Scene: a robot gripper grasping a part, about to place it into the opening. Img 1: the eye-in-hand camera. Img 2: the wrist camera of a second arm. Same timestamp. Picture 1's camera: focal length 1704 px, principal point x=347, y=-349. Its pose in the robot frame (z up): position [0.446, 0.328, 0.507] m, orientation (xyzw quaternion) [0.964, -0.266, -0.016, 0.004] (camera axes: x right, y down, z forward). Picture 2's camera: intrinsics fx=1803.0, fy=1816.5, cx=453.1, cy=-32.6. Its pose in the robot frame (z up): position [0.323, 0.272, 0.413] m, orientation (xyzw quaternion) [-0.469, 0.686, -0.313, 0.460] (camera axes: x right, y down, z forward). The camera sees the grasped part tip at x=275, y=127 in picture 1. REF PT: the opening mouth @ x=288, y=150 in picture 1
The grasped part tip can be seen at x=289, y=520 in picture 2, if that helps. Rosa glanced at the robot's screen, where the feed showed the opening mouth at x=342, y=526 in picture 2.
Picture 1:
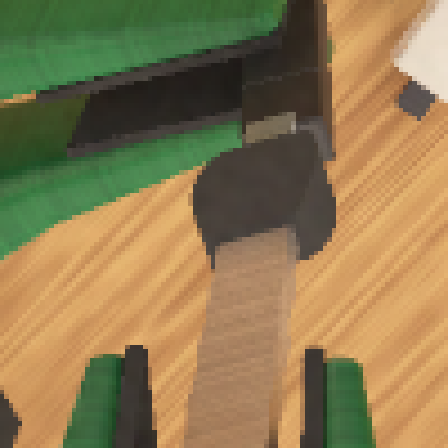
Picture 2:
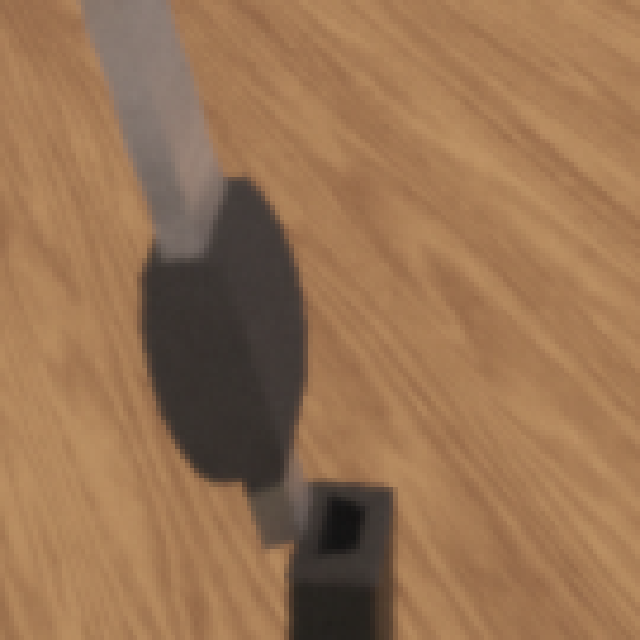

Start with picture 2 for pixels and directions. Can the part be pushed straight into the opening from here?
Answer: No. Tilt the part's back end 12° to the right, pivoting on its tip. Twist it 2° clockwise, as seen from its back end. Move the part 3.2 mm to the right. Then slide it straight in.
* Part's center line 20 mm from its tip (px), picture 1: x=259, y=236
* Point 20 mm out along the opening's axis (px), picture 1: x=290, y=302
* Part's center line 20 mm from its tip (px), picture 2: x=203, y=248
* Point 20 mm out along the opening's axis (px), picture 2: x=340, y=253
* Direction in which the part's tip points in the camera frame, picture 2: [0.19, 0.87, 0.45]
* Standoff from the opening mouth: 0.4 mm
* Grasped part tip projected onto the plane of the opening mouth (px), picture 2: x=289, y=525
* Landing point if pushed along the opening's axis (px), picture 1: x=275, y=125
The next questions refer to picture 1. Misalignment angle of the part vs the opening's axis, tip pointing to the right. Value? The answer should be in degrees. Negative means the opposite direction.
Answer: 4
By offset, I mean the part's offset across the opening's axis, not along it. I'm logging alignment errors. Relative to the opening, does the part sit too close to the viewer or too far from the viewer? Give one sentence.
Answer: It sits too close to the viewer.
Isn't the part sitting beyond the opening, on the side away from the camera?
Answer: No
